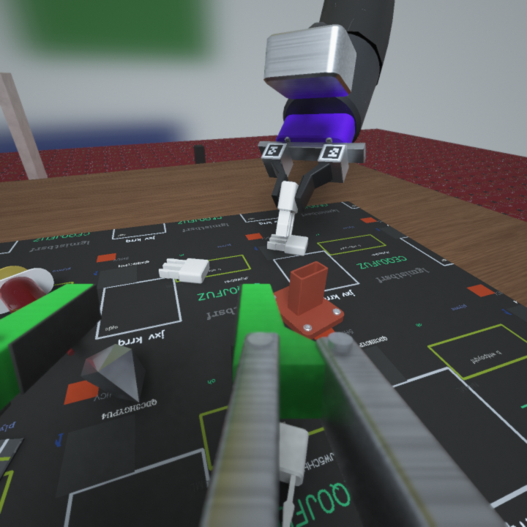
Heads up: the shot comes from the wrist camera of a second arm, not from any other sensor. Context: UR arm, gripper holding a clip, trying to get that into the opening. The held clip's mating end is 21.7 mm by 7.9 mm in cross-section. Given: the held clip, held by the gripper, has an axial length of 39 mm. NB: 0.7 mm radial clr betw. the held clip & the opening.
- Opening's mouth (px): (309, 270)
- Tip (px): (283, 236)
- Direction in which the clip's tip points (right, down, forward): [-0.15, 0.98, 0.12]
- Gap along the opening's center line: 13 mm
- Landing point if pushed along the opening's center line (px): (282, 250)
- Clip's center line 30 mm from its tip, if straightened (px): (286, 198)
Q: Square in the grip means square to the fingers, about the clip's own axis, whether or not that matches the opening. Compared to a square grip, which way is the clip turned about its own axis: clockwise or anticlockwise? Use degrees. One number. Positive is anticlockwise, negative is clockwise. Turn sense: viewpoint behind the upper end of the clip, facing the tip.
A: 10
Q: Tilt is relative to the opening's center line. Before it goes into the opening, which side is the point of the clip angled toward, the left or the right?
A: It's angled toward the left.
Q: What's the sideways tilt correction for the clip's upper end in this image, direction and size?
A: Left, 4°
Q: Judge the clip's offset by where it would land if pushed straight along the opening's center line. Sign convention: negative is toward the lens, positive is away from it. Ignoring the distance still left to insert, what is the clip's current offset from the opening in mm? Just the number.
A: 24
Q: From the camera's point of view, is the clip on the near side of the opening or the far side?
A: The far side.
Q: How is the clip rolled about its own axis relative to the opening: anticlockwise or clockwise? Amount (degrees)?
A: Anticlockwise, 35°
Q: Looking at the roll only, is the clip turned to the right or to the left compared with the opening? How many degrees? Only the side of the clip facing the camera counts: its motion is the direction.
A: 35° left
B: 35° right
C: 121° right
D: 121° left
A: B
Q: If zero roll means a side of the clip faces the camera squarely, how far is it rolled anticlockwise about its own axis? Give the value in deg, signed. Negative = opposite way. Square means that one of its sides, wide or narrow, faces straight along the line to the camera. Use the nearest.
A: -12
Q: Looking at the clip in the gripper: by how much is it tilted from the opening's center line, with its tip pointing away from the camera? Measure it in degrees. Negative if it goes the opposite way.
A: -25
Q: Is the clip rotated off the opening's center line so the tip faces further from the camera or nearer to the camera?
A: Nearer
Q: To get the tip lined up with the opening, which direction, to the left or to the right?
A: Right
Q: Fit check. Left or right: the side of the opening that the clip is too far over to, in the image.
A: Left
